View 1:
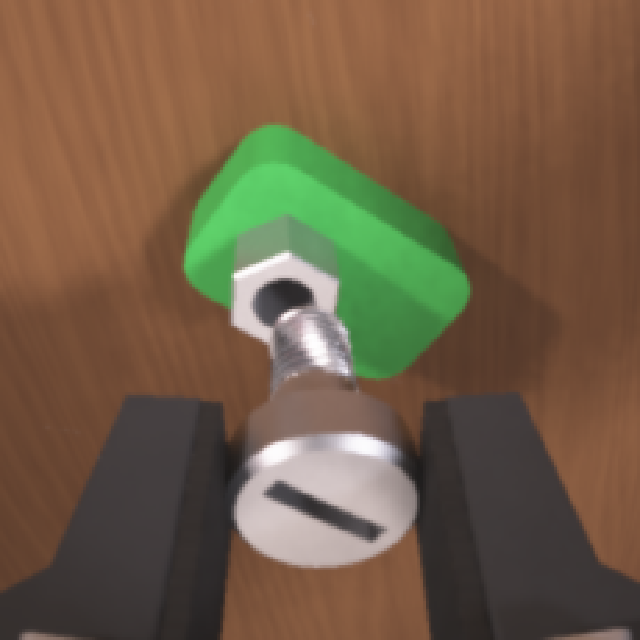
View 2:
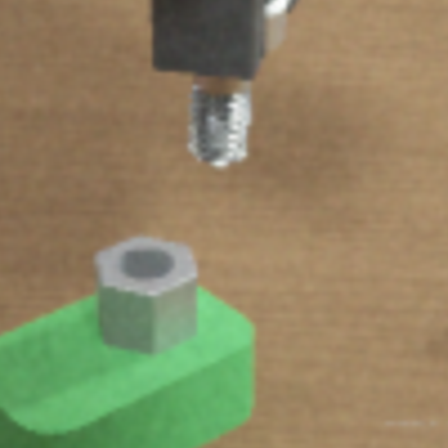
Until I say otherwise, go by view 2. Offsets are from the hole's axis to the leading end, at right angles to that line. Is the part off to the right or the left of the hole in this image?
The right

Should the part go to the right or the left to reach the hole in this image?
The left

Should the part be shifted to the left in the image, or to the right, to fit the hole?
It should be shifted to the left.

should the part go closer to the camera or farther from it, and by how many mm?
farther from the camera, 6.6 mm

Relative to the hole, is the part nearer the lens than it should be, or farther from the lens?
Nearer

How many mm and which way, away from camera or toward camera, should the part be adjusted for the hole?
6.6 mm away from the camera.
